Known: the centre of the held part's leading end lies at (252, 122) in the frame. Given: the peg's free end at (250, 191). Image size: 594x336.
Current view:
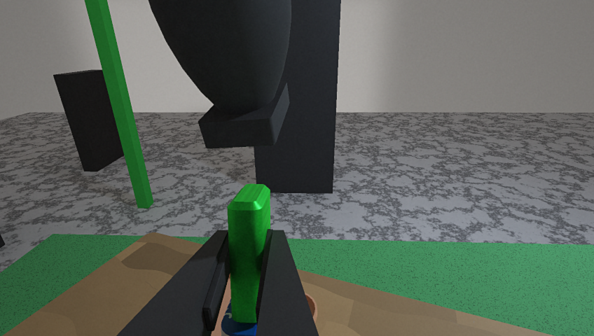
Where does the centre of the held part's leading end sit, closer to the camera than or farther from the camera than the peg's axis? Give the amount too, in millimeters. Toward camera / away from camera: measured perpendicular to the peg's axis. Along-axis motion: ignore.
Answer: 3.7 mm farther
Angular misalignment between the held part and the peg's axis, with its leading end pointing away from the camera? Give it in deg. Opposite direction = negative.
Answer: +18
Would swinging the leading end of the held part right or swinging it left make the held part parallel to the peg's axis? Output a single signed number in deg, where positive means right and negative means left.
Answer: -10
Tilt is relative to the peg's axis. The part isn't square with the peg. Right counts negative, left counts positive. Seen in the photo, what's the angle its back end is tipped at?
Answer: 10°
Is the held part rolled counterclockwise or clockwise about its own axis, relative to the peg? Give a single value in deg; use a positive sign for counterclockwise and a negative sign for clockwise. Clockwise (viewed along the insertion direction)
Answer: -5
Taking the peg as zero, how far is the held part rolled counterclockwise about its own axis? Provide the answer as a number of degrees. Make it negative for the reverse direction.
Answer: -5
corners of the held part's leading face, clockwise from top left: (236, 106), (290, 102), (275, 145), (204, 149)
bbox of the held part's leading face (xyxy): [204, 102, 290, 149]
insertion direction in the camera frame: [-0.01, 0.97, 0.23]
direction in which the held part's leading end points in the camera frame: [0.11, 0.84, 0.53]
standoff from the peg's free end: 22.7 mm
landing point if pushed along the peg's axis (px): (254, 188)
